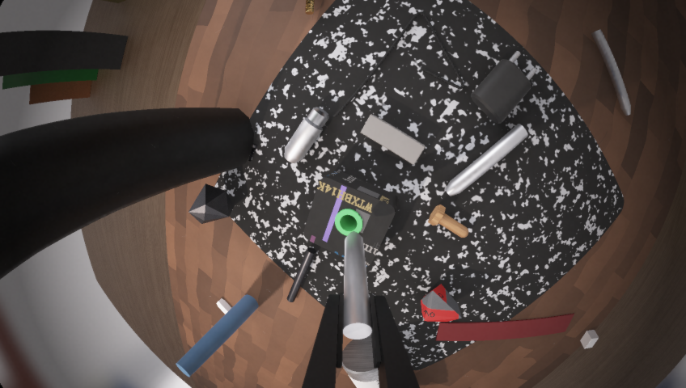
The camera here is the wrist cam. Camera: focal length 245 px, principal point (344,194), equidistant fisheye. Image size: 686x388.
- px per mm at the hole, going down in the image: 1.2
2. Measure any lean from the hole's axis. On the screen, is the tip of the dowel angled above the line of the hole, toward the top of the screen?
Yes
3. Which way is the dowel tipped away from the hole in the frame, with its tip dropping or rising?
rising
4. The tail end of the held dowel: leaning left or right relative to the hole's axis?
right
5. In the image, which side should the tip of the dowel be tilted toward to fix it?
Right
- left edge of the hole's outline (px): (339,222)
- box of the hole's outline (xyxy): [339, 214, 357, 231]
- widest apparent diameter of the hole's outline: 18 px
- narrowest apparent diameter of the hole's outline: 16 px
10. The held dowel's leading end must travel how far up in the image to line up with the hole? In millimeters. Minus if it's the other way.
+2.1
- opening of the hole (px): (348,223)
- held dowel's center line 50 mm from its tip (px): (355,281)
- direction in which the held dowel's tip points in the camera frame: [0.01, -0.37, 0.93]
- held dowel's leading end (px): (353,235)
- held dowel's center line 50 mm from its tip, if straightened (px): (330,272)
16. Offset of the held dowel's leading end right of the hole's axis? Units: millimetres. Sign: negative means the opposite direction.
+9.0
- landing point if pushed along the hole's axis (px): (359,226)
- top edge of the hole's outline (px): (348,214)
